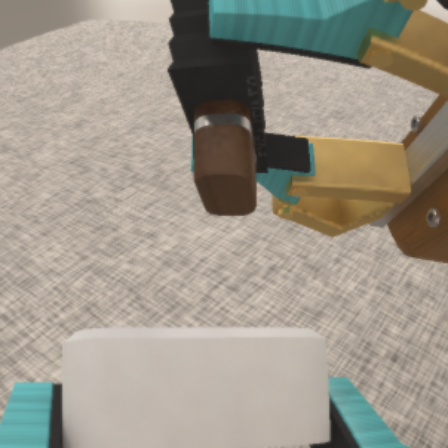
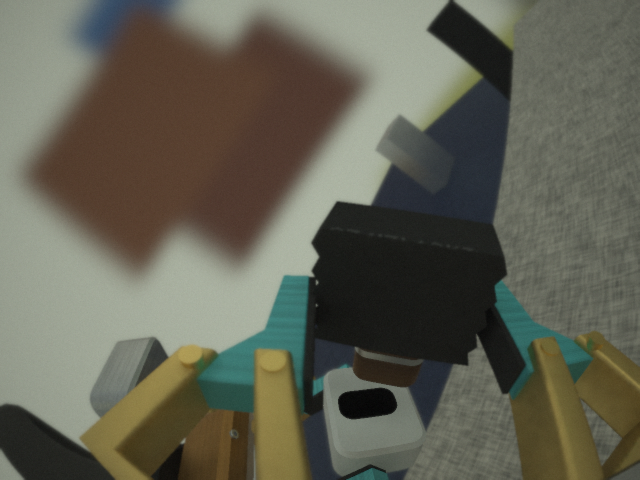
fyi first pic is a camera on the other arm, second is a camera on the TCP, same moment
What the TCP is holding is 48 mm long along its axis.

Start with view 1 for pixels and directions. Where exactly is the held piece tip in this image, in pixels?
[226, 196]
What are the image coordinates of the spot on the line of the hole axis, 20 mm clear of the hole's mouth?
[181, 233]
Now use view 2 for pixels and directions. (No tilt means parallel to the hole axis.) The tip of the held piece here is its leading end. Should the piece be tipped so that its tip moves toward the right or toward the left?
Its tip should move toward the right.
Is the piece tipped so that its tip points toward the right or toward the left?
Its tip points toward the left.
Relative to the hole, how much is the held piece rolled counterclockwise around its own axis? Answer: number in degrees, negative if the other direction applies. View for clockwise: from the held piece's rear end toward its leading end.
-23
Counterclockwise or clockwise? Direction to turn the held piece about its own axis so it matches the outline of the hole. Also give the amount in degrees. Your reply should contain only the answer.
Counterclockwise, 23°
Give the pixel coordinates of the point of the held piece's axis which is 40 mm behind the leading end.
[409, 256]
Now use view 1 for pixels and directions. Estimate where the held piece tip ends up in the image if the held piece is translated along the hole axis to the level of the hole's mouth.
[238, 341]
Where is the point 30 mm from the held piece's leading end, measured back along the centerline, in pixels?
[224, 79]
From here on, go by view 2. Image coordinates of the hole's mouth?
[367, 403]
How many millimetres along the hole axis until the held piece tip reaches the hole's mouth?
28 mm
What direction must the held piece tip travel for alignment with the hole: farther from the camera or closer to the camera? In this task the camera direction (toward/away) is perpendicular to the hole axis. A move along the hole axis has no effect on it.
Farther
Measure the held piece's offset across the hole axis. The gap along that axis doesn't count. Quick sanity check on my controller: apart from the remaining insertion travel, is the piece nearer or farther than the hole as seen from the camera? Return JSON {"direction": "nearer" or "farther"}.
{"direction": "nearer"}
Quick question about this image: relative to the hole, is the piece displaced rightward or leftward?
It's displaced rightward.
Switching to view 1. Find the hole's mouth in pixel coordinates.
[186, 341]
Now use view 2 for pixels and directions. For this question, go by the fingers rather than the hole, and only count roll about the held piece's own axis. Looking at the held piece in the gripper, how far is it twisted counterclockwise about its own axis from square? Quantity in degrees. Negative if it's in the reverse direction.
-16
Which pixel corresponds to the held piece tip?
[385, 370]
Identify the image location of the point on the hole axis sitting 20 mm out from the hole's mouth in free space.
[373, 366]
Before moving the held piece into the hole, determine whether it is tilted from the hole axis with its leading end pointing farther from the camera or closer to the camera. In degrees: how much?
Farther, 6°
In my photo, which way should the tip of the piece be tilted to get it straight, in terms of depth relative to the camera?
Toward the camera
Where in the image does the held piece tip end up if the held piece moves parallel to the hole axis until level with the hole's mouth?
[374, 423]
